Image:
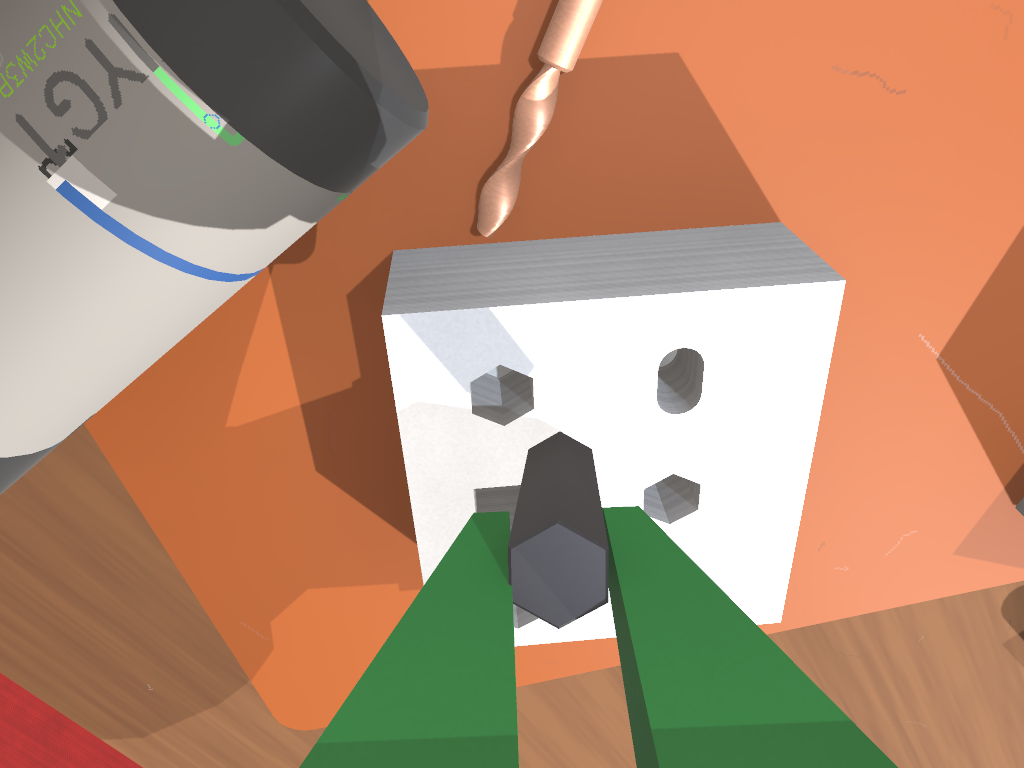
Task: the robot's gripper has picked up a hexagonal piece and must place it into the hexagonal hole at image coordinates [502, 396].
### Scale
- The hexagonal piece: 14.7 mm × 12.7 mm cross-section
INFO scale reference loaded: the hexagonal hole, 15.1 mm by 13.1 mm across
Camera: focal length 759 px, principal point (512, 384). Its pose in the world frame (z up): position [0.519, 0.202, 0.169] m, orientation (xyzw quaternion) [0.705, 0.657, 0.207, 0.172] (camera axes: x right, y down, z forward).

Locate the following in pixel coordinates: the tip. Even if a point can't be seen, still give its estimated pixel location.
(560, 466)
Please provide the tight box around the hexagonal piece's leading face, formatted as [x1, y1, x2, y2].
[530, 435, 590, 497]
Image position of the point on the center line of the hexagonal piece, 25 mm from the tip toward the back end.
(559, 502)
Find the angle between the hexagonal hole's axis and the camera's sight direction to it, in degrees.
32
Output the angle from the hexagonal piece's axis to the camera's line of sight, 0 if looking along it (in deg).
14
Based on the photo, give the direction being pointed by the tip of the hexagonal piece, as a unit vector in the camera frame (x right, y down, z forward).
[0.07, -0.13, 0.99]
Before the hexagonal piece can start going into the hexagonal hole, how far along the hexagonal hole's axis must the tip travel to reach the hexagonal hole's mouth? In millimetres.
12.4 mm
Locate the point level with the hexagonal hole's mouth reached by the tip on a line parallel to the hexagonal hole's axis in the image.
(553, 431)
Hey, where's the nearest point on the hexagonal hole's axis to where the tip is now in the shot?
(505, 429)
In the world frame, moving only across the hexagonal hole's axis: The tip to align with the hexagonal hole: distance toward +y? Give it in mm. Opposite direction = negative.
-10.5
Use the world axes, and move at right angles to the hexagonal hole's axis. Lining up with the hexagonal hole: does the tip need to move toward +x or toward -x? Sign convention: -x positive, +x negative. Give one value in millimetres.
10.0
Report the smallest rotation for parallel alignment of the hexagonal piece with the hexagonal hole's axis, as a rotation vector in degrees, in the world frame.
[-6, 24, 0]
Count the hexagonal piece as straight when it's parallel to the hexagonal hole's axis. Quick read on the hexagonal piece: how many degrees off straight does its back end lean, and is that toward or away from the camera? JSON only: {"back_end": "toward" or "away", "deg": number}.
{"back_end": "toward", "deg": 24}
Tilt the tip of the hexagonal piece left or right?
Left
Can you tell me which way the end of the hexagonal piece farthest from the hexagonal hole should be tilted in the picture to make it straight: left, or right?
Right
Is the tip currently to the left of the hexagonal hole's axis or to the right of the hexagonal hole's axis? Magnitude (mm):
9.5 mm right
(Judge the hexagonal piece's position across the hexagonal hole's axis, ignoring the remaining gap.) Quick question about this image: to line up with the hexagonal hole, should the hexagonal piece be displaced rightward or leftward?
It should be displaced leftward.
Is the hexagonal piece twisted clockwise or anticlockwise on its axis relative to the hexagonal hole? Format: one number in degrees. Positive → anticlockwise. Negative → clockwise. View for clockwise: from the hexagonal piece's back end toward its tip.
-2
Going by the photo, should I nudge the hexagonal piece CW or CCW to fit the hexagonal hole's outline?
Nudge it 2° CCW.
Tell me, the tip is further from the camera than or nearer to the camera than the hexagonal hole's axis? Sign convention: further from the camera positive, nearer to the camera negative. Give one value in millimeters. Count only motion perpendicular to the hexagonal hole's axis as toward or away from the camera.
10.9
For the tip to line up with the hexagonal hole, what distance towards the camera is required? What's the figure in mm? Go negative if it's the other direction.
10.9
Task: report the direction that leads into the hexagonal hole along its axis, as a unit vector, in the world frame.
[0.00, 0.00, -1.00]
